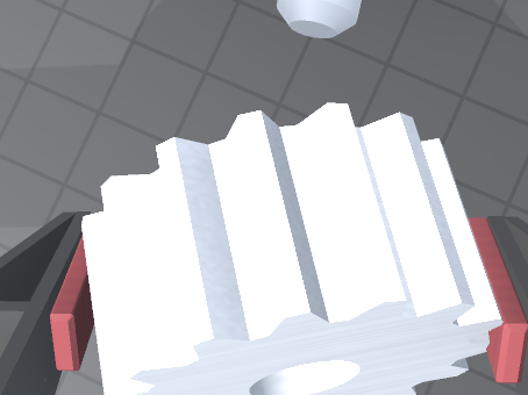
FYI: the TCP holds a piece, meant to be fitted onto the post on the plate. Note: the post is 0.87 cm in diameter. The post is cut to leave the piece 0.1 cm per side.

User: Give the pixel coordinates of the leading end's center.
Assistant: [263, 207]

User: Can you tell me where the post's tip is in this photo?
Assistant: [312, 29]

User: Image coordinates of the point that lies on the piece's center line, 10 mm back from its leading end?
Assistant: [284, 296]

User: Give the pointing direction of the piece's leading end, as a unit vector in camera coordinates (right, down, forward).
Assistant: [-0.17, -0.88, 0.45]

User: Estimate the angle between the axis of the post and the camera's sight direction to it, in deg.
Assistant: 72

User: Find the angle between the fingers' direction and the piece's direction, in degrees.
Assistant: 38

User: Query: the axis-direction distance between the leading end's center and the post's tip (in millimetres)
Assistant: 20

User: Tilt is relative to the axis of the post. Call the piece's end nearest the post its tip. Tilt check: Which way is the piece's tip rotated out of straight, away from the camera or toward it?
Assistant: The tip is rotated 21° away from the camera.

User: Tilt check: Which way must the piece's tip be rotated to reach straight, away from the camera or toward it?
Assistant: The tip must be rotated 21° toward the camera.

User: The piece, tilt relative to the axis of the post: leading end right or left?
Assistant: left

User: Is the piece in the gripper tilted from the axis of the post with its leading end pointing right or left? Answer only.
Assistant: left

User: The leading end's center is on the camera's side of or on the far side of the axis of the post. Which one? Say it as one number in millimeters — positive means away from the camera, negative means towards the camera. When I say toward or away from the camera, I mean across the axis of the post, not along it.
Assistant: 0
